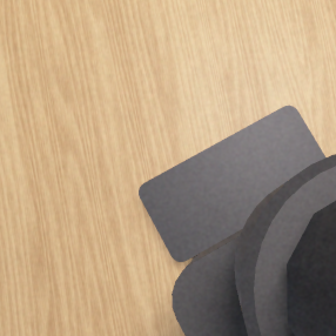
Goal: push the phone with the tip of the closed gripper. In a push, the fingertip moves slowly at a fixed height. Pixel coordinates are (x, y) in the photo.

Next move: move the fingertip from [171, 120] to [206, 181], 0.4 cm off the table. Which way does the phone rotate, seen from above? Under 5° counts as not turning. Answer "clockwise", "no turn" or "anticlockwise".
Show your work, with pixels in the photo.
In the photo, it goes mostly down.
The center of mass is at [235, 182].
The push's line passes left of the center of mass.
Pushing down, left of the center of mass, turns it counterclockwise.
Answer: anticlockwise
